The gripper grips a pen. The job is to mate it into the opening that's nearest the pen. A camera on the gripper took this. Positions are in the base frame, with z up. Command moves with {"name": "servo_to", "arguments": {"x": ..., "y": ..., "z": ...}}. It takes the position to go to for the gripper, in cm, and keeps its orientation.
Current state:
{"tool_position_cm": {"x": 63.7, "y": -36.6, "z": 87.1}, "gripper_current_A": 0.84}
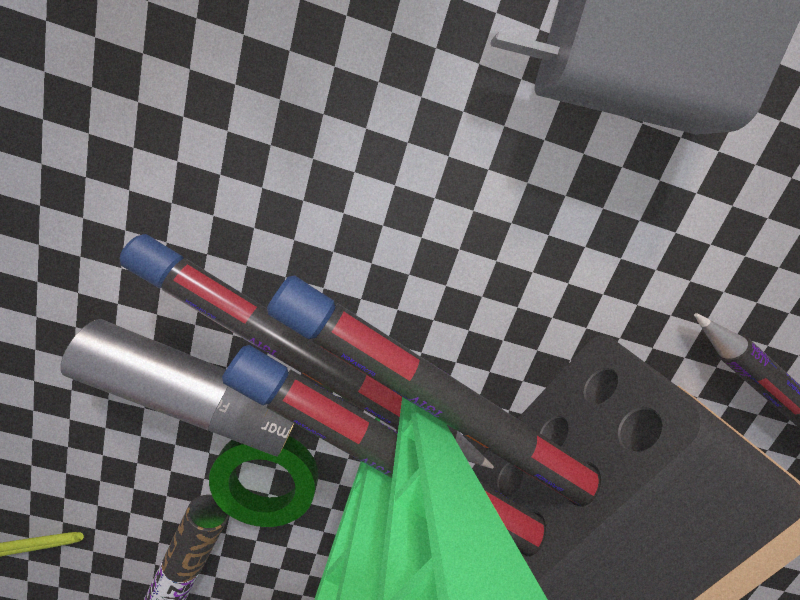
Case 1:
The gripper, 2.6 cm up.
{"name": "servo_to", "arguments": {"x": 63.7, "y": -36.6, "z": 89.7}}
